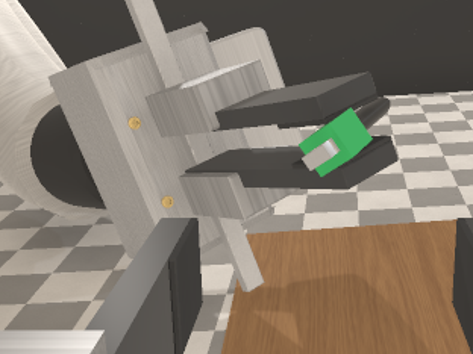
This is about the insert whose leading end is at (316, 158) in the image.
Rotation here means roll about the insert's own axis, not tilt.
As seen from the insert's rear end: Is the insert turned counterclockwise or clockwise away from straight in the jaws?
Clockwise
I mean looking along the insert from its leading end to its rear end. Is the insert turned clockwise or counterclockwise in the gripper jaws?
Counterclockwise
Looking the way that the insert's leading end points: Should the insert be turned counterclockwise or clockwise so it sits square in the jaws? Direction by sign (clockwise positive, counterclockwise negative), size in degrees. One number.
-18
